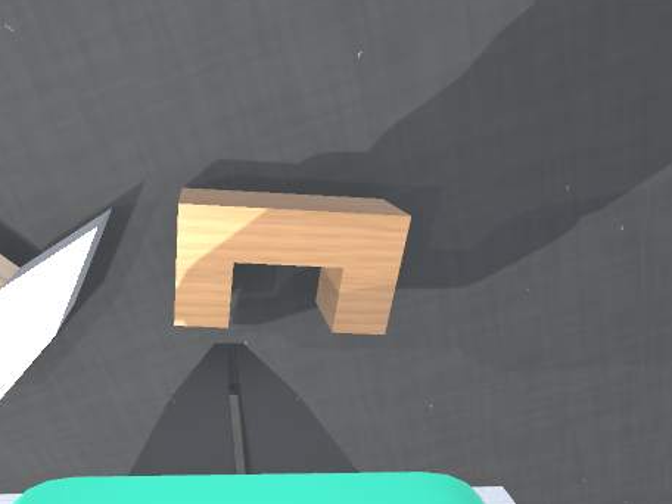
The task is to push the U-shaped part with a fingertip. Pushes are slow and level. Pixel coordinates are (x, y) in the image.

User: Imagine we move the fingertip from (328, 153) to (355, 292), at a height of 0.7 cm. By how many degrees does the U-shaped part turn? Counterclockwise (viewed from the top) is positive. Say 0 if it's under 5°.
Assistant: -43

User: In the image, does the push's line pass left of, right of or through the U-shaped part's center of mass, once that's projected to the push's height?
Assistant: Right of it

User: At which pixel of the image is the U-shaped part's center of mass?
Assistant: (282, 250)
